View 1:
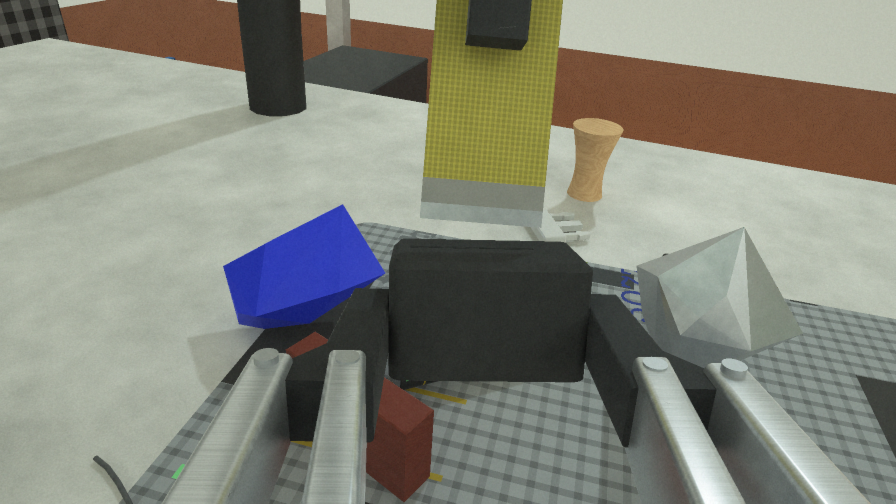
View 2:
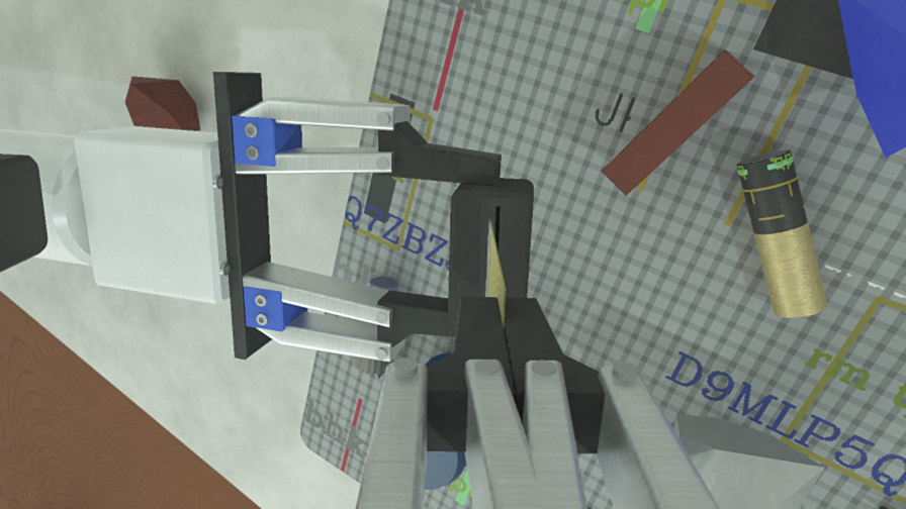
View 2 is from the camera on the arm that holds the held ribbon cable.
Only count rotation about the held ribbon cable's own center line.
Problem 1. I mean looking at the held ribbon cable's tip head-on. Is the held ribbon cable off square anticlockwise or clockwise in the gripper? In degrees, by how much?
0°
